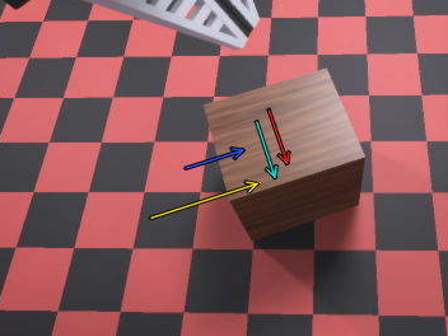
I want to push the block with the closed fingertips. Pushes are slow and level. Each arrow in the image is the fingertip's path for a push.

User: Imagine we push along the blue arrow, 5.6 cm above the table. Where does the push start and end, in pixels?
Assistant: From (185, 168) to (242, 150)

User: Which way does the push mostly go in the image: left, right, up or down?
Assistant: right

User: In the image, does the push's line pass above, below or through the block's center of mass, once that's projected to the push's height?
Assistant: Through it

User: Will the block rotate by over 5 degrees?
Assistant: No.
